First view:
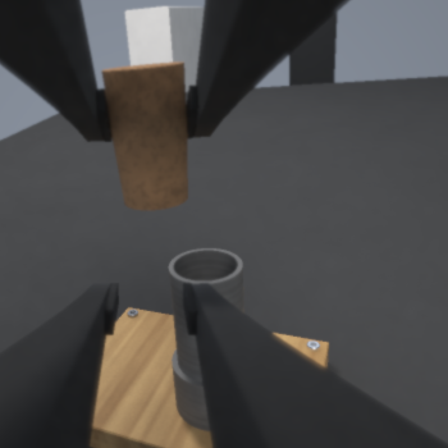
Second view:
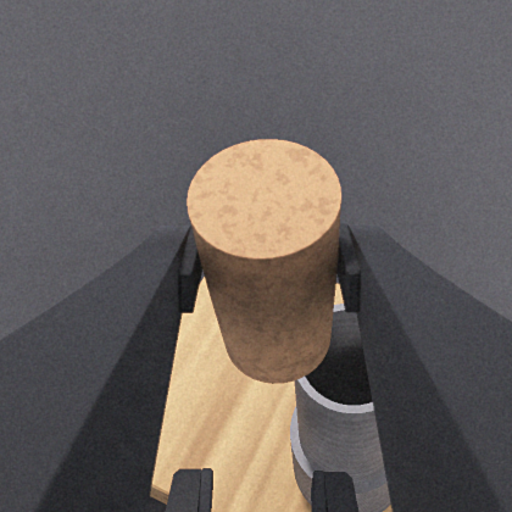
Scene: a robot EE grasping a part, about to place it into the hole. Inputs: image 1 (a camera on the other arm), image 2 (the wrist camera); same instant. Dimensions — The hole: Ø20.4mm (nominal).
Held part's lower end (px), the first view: (156, 199)
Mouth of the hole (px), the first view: (205, 264)
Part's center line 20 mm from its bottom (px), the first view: (149, 127)
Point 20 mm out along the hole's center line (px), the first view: (201, 206)
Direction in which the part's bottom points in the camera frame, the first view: [0.09, 0.94, 0.33]
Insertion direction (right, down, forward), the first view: [0.09, 0.92, 0.37]
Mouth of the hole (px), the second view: (351, 355)
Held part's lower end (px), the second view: (277, 333)
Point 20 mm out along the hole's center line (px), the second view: (352, 302)
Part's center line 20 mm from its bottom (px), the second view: (270, 262)
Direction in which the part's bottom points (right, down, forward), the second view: [0.05, 0.73, 0.69]
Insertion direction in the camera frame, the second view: [0.05, 0.70, 0.71]
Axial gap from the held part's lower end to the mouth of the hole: 27.0 mm
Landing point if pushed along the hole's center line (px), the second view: (284, 403)
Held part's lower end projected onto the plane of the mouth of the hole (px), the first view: (164, 284)
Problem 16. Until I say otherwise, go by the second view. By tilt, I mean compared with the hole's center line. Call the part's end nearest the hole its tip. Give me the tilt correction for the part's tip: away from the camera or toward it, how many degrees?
Away from the camera, 2.3°
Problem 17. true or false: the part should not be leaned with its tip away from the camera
false
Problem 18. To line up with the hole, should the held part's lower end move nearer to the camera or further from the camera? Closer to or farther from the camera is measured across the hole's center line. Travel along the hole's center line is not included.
Further
